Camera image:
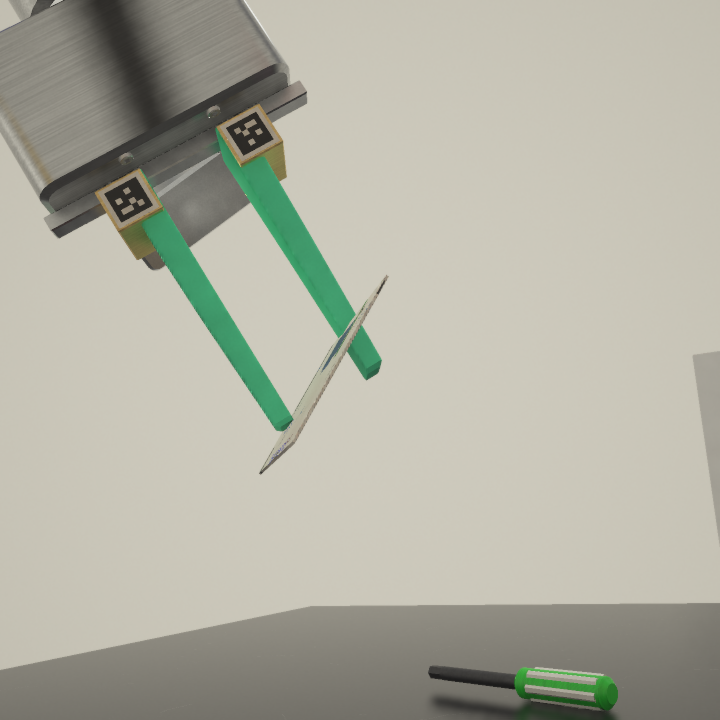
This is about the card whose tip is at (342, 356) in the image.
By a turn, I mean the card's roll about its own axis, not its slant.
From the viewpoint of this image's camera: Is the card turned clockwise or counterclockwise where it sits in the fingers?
counterclockwise
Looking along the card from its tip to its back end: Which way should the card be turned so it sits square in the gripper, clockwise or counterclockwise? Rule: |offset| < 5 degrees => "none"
clockwise
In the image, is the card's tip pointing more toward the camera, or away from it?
toward
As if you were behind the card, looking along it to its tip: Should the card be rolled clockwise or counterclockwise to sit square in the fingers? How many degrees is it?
counterclockwise, 29 degrees
